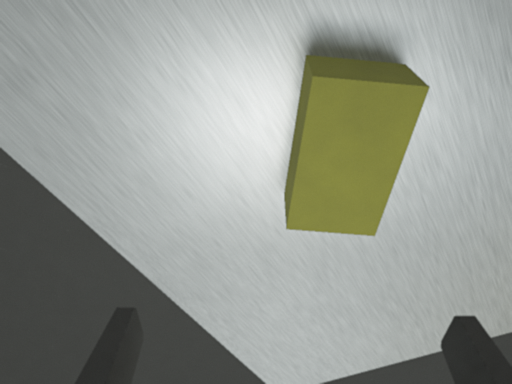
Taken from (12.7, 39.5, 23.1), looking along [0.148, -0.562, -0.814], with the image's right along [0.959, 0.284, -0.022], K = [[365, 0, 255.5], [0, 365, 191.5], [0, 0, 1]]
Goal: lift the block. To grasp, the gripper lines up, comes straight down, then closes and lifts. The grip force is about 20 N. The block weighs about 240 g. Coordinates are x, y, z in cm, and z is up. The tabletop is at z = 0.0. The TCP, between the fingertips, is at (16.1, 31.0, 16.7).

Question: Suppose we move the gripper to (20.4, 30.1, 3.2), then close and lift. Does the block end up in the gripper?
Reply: Yes.

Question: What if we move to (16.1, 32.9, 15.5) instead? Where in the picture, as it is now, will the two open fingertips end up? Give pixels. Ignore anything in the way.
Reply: (159, 245) and (468, 252)

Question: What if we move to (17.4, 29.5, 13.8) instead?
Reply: (191, 282) and (422, 288)

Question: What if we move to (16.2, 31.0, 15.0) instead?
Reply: (156, 275) and (426, 281)

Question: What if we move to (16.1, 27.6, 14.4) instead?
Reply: (148, 318) and (372, 324)

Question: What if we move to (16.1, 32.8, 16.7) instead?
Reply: (147, 281) and (487, 289)

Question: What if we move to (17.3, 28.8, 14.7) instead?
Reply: (179, 314) and (418, 319)

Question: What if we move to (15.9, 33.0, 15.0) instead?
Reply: (156, 228) and (456, 234)
